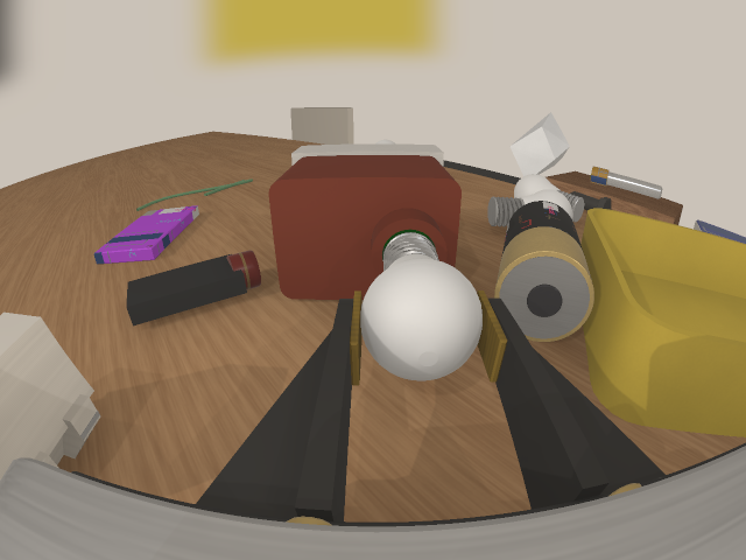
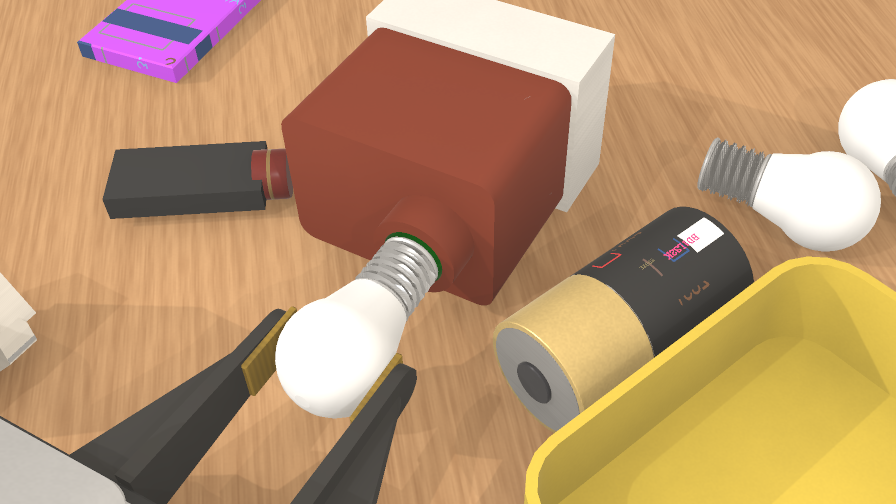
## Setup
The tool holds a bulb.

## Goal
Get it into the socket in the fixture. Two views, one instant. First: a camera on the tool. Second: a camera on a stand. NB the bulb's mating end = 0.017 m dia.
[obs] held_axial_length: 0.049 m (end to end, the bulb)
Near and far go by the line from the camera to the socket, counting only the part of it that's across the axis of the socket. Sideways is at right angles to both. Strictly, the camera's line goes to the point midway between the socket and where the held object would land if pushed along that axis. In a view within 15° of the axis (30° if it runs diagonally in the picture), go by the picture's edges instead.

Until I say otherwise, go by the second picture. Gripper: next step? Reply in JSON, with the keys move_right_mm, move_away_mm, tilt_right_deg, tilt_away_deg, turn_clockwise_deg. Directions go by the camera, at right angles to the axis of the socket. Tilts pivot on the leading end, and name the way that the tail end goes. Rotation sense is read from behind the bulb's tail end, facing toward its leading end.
{"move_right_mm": 0.0, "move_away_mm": 0.0, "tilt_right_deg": 0, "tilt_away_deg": 0, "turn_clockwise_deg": 0}
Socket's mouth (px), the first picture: (409, 255)
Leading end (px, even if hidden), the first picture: (409, 255)
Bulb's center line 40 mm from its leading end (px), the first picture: (423, 331)
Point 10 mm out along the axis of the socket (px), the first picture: (412, 269)
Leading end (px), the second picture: (411, 259)
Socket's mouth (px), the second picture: (413, 257)
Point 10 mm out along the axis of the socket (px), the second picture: (393, 283)
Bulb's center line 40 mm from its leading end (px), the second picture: (325, 371)
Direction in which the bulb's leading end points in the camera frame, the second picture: [0.48, -0.65, 0.58]
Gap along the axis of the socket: 0.7 mm
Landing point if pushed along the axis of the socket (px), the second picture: (413, 257)
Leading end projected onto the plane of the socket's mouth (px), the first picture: (409, 255)
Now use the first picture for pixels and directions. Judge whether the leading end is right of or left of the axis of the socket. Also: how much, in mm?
0.0 mm
